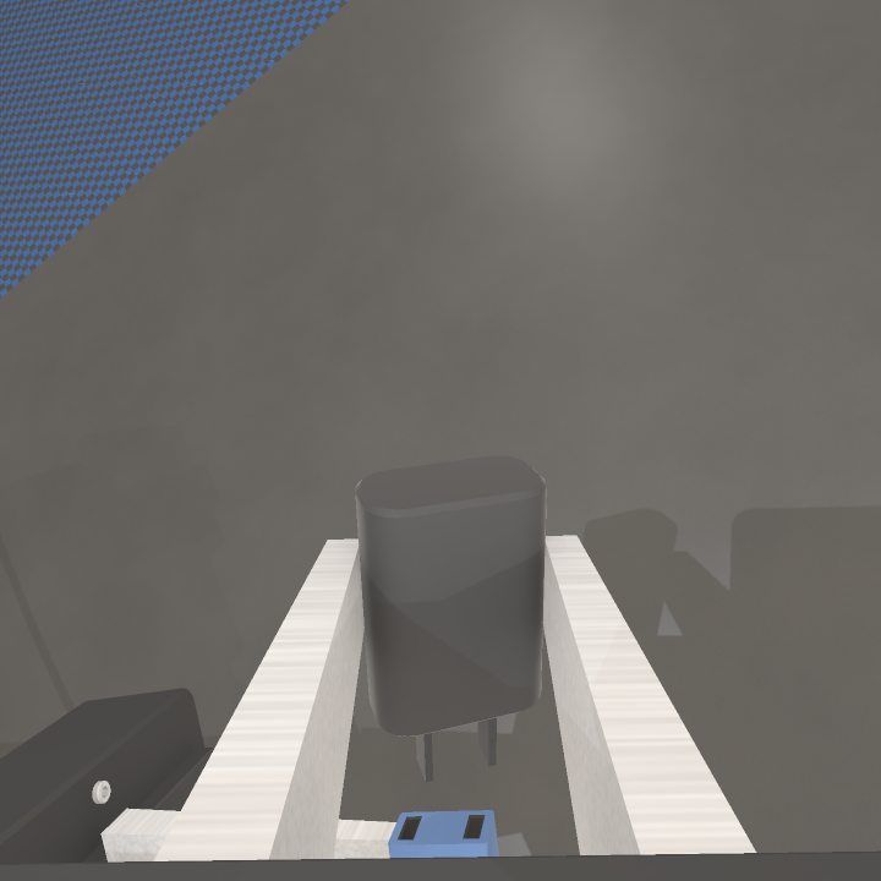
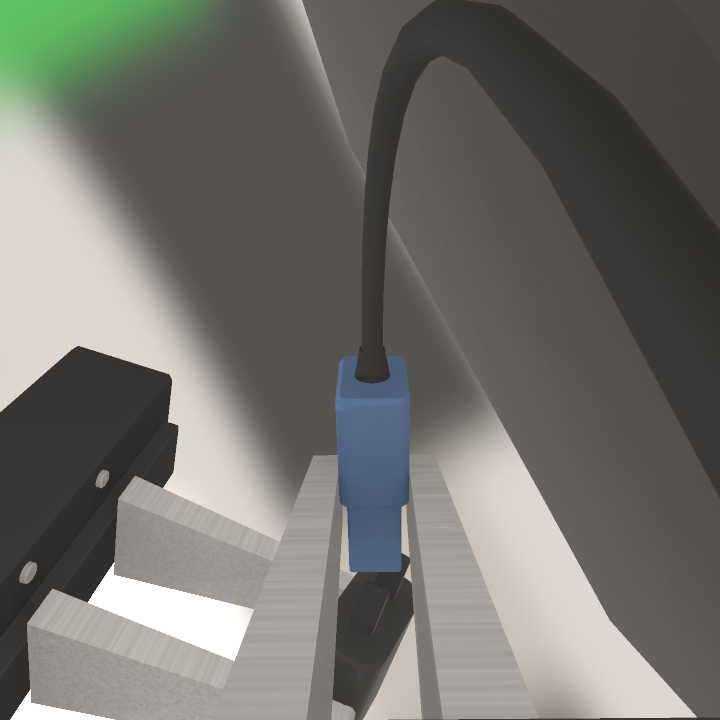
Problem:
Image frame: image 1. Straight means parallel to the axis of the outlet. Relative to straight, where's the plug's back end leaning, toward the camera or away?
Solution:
It's leaning toward the camera.
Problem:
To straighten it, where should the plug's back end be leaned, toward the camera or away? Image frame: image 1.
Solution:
It should be leaned away from the camera.
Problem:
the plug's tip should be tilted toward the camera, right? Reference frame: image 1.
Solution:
yes
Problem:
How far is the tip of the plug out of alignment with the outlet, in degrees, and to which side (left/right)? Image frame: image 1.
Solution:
5 degrees, left
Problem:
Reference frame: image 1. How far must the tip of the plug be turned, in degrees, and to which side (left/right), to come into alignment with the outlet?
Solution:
5 degrees, right
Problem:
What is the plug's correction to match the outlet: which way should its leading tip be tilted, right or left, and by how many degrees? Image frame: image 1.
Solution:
Right, 5 degrees
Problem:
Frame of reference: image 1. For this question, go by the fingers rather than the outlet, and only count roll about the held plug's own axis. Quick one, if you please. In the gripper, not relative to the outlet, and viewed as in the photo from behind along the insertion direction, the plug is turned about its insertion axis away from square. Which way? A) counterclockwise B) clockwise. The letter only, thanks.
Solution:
A
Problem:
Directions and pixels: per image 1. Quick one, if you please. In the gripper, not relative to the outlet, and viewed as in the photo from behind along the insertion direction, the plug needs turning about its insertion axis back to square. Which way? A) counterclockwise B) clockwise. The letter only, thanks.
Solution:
B
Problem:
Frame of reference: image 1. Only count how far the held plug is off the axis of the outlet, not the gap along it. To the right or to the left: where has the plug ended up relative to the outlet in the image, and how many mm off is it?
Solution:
To the right, 4 mm
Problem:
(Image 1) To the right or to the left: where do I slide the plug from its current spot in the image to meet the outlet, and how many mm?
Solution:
To the left, 4 mm
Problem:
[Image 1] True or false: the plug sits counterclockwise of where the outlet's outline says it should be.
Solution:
True.
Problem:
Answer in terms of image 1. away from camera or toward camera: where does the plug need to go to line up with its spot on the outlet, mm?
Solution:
toward camera, 2 mm
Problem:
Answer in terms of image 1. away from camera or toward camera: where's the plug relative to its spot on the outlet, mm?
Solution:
away from camera, 2 mm
